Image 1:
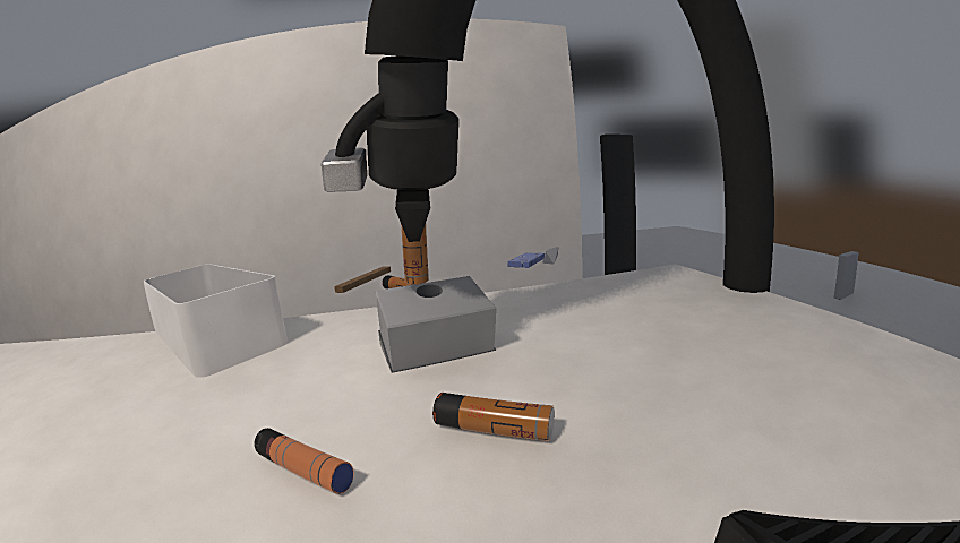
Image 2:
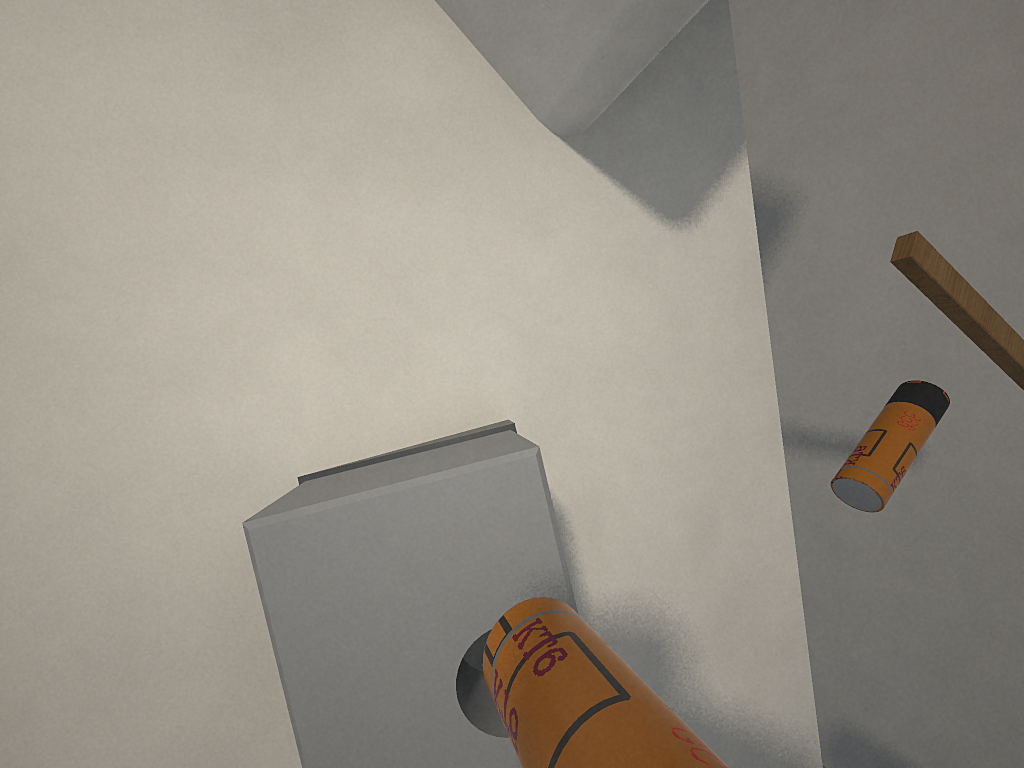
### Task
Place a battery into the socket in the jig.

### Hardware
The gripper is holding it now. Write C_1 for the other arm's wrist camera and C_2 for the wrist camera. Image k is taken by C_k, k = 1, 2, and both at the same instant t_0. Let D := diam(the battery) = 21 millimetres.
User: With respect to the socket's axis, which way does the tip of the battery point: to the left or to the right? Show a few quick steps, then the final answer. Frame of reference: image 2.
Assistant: Tip at (536, 652)
20 mm back along its center line: (581, 720)
If it were straight, that would be at (562, 725)
The difference has a component of 20.1 px to the right
At about 6.76 px/mm, that's 20.1 / 6.76 = 3.0 mm
Its rear end leans asin(3.0 / 20) = 9° that way, so its tip points to the left
So: left

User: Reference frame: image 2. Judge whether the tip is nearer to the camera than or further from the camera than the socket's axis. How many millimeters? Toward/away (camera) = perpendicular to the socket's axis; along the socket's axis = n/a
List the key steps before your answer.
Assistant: Image 2: tip at (536, 652), socket at (512, 680)
Image 1: tip at (416, 280), socket at (429, 290)
Let g be the gap along the axis, d the offset away from image 2's camera, and s the offset to the right in image 2
s ≈ 5.9 mm
In image 2 it looks -3.1 mm out along the axis: 0.53 g + 0.85 d - 0.04 s = -3.1
In image 1 it looks 9.4 mm out along the axis: 0.87 g + 0.15 d + 0.47 s = 9.4
Solving: g = 9.2 mm, d = -9.1 mm
So: nearer, 9.1 mm
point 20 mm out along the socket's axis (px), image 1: (428, 270)
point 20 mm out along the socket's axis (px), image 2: (530, 752)
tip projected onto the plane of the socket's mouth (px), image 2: (527, 628)
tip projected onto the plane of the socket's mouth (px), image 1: (417, 289)

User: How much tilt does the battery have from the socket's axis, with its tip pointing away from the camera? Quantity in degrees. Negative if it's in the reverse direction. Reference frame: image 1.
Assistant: -9

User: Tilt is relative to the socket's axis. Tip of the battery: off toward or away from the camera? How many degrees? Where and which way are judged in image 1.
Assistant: Toward, 9°
